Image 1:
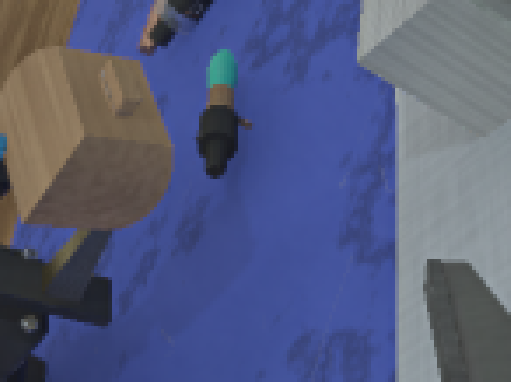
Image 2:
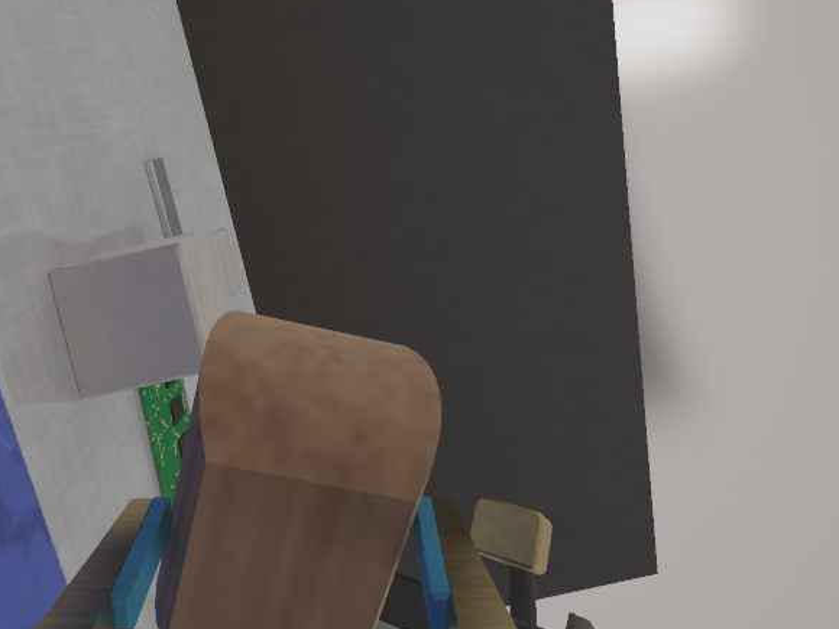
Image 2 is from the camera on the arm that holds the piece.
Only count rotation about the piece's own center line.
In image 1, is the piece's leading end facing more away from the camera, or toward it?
Toward

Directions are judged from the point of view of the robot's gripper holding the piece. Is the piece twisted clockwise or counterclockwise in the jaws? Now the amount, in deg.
14 deg clockwise

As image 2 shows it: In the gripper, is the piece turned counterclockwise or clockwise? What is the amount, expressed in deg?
14 deg clockwise
